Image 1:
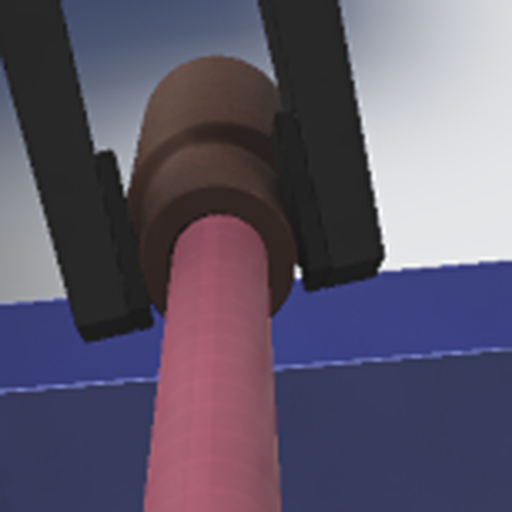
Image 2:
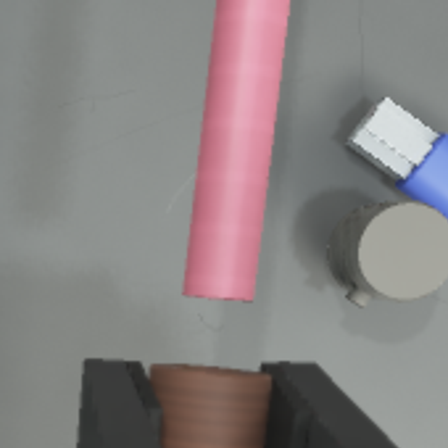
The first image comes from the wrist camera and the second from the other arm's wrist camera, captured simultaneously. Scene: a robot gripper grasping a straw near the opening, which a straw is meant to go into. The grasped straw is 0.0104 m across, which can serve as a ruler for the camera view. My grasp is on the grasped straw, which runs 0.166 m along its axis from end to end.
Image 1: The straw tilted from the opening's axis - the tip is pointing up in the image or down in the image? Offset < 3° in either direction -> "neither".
neither

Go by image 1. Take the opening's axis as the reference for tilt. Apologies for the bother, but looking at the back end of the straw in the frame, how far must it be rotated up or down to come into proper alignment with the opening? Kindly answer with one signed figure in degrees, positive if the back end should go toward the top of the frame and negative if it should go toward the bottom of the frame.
+2°

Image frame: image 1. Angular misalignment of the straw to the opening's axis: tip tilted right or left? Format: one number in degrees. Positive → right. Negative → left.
0
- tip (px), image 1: (219, 261)
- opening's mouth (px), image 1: (217, 261)
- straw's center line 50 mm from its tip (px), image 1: (216, 377)
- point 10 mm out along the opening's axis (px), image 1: (217, 278)
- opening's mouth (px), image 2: (210, 369)
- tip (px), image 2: (217, 298)
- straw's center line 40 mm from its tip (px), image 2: (249, 24)
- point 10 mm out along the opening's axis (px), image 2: (217, 303)
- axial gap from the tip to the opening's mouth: 10.8 mm
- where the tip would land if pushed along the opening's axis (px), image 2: (209, 369)
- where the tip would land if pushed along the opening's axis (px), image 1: (219, 244)
